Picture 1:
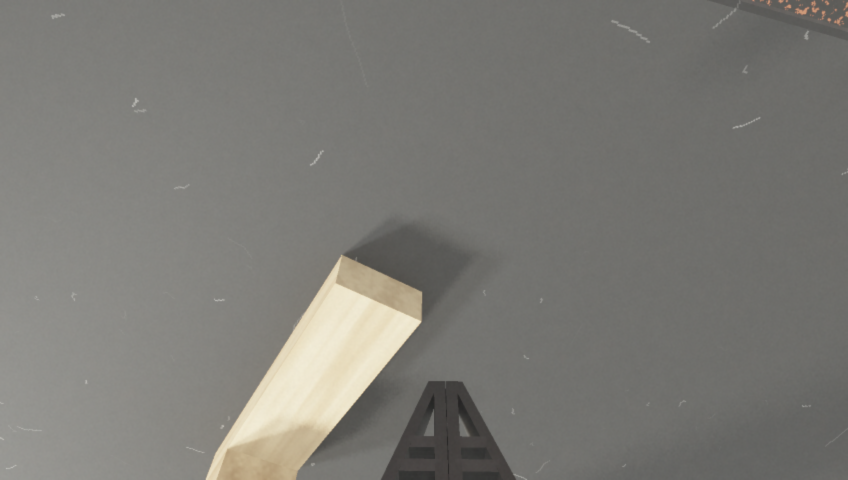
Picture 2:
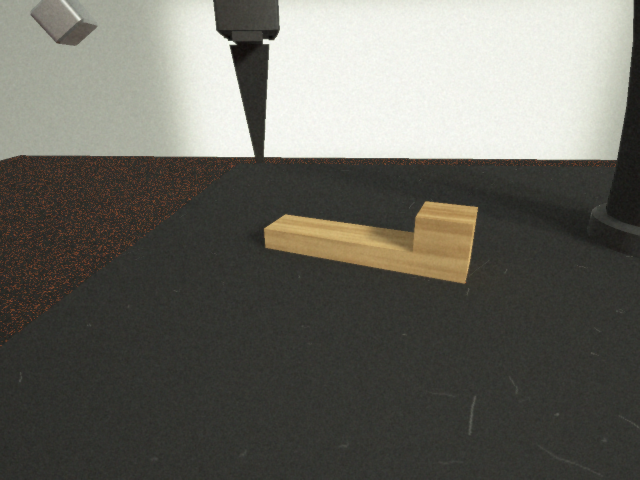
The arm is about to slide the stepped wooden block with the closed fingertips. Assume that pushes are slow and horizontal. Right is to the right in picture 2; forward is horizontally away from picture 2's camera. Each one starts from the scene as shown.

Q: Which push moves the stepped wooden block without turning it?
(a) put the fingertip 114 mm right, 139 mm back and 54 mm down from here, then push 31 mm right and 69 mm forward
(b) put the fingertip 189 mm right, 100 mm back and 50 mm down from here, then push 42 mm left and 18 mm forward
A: (b)
